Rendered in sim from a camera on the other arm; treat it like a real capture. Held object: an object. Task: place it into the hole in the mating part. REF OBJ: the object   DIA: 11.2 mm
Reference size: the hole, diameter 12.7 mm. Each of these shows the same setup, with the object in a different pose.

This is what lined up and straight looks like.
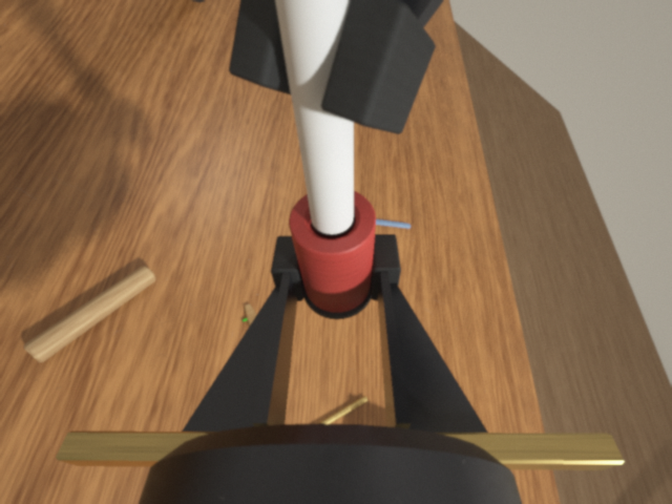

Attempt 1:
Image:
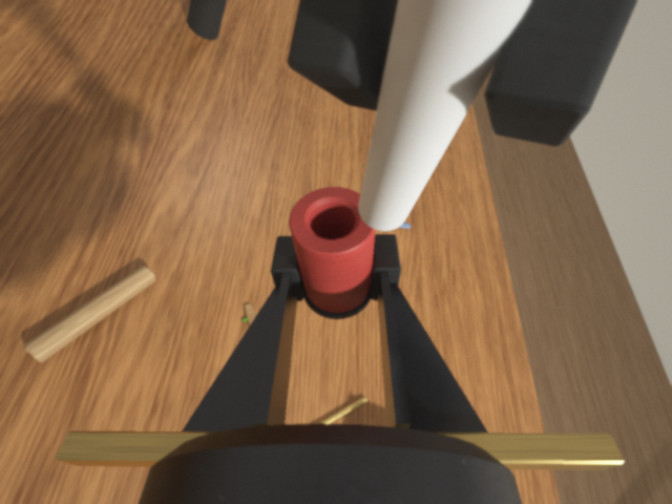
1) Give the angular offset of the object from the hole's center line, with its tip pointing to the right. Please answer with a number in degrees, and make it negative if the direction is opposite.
-4

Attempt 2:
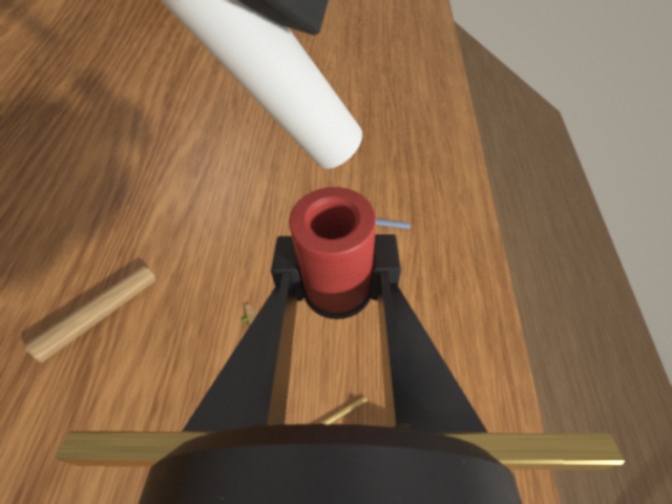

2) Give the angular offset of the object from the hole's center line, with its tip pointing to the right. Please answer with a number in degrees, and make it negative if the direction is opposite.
31

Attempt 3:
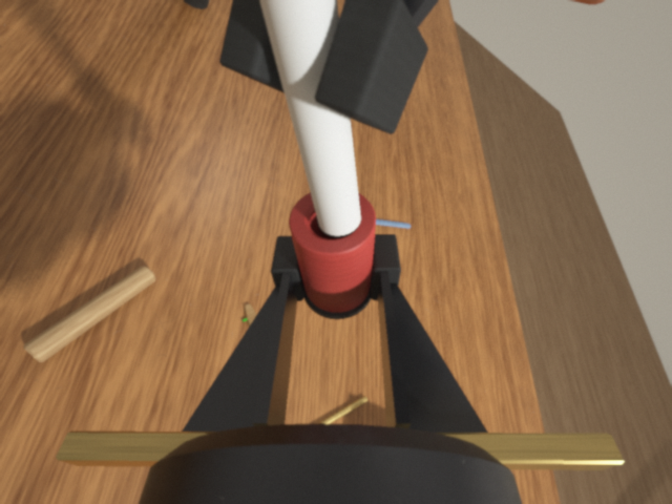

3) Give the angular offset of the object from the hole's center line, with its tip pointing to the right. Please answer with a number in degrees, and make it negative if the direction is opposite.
5
